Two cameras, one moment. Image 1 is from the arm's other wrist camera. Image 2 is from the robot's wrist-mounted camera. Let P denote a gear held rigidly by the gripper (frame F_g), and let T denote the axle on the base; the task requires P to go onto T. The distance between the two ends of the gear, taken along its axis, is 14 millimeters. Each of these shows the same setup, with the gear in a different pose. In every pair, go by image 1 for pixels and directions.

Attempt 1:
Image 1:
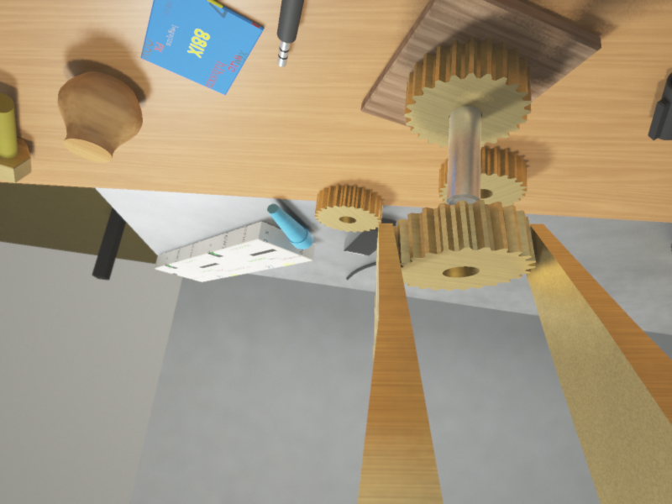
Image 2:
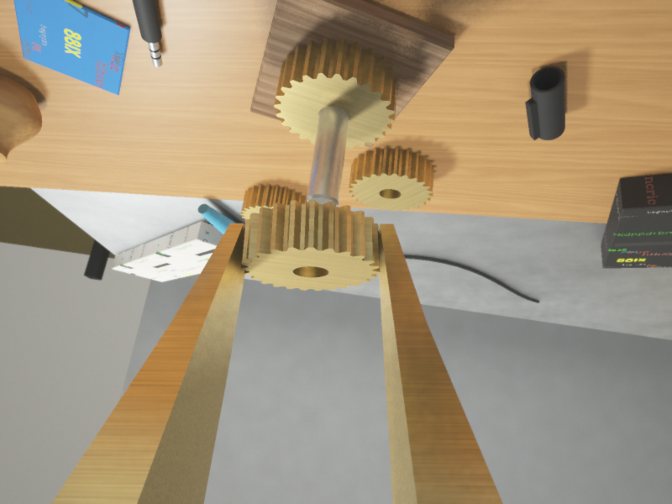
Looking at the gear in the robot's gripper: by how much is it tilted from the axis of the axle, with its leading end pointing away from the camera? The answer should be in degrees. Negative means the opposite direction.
1

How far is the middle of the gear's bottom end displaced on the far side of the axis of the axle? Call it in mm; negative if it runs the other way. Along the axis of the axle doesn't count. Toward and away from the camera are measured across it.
-0.9

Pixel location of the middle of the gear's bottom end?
(456, 230)

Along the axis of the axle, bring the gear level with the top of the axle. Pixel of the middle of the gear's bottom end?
(457, 202)

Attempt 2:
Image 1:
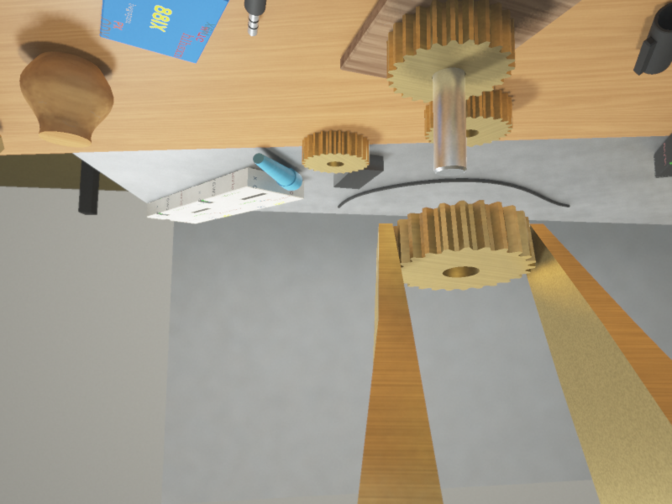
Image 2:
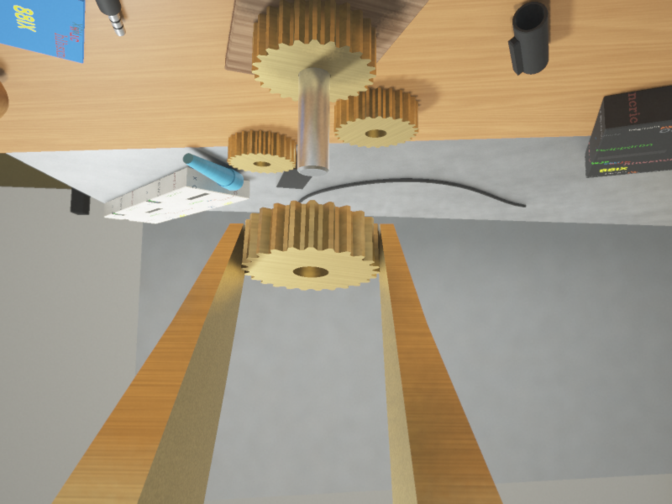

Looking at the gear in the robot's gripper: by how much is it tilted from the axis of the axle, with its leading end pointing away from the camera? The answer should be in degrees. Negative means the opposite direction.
15

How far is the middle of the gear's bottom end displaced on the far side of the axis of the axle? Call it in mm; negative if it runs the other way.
-4.8

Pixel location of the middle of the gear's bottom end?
(456, 230)

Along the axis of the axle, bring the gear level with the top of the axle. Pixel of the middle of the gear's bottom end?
(455, 168)
